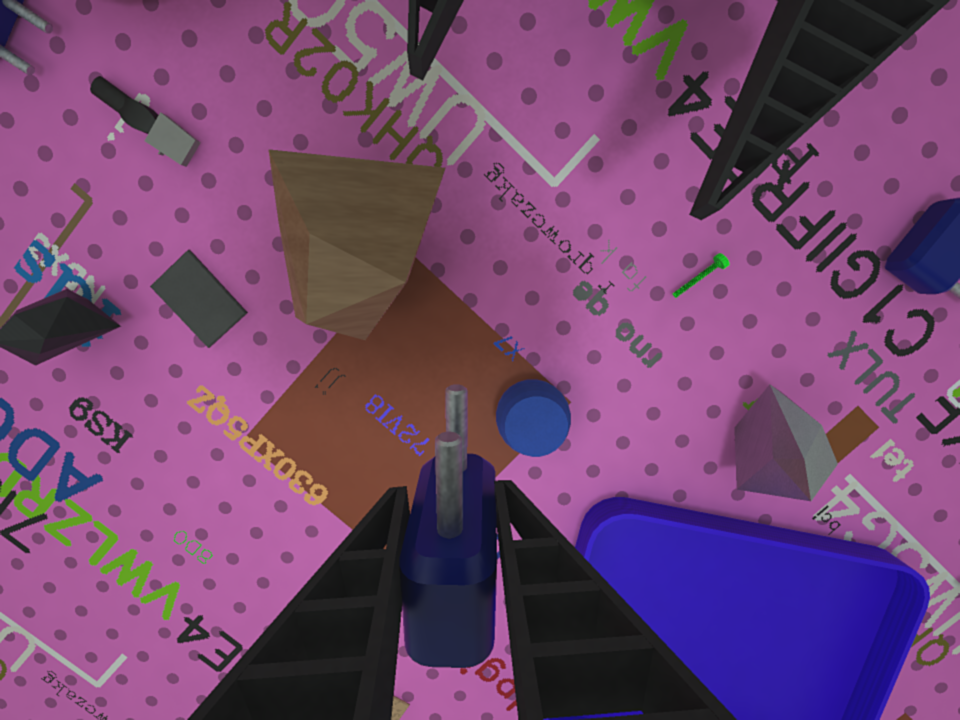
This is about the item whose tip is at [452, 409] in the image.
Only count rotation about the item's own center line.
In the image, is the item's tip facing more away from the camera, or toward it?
Toward
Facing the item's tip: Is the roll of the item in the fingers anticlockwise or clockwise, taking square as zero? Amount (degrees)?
4° clockwise
